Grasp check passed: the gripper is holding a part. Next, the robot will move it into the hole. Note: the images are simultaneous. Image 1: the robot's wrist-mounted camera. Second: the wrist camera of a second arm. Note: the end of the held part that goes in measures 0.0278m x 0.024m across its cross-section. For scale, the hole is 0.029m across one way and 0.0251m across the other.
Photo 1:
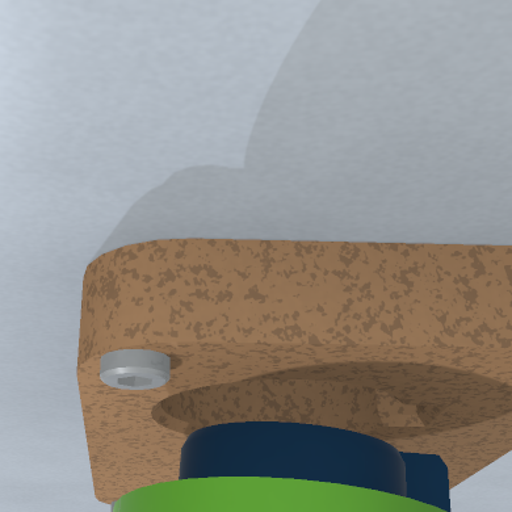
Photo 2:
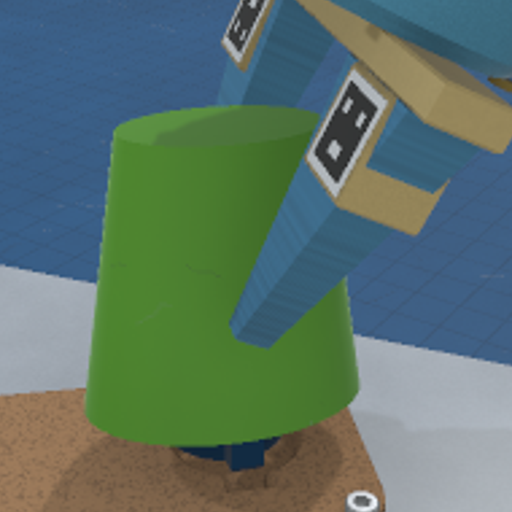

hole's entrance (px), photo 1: (277, 414)
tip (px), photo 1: (292, 449)
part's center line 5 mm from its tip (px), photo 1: (291, 500)
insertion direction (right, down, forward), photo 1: [0.00, -0.81, 0.58]
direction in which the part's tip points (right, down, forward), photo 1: [0.09, -0.81, 0.59]
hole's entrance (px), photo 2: (235, 433)
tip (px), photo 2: (224, 428)
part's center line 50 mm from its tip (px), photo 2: (221, 185)
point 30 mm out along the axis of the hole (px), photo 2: (236, 304)
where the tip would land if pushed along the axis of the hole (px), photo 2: (224, 440)
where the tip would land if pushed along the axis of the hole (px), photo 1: (290, 420)
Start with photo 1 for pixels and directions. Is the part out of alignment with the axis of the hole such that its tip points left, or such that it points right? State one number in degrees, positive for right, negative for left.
5
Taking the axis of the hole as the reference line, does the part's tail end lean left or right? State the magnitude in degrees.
left, 5°
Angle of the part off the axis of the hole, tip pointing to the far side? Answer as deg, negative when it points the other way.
1
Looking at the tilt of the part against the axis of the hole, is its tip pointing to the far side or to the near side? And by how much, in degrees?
far side, 1°
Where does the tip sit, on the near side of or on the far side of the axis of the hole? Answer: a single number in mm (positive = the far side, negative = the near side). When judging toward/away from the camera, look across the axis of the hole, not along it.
2.7
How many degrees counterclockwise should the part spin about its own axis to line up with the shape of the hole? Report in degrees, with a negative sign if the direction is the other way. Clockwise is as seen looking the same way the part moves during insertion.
-7
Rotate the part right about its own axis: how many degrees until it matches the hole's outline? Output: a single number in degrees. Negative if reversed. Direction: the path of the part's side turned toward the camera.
7
